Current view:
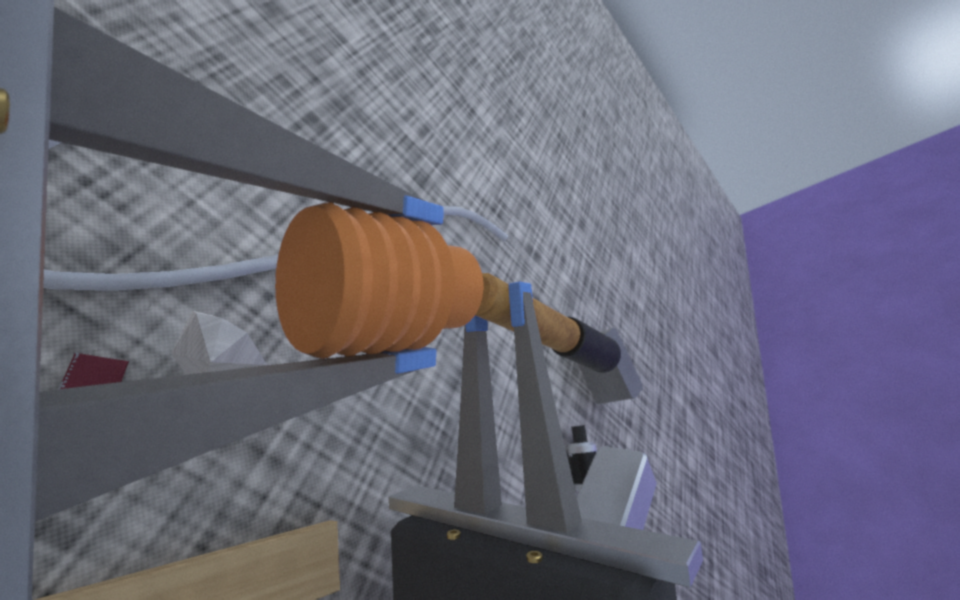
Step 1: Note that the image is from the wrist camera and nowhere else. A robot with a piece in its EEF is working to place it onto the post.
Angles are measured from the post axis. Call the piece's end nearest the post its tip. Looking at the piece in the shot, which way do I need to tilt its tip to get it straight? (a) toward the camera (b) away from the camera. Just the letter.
a

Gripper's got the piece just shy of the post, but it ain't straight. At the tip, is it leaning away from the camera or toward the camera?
Away

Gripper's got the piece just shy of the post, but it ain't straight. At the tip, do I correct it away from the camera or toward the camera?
Toward

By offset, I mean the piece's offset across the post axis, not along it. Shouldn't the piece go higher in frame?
Yes

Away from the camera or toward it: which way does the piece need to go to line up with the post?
away

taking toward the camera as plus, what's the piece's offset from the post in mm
+9 mm

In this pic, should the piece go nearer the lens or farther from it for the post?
Farther

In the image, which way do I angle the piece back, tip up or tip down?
Tip down

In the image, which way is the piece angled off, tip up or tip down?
Tip up
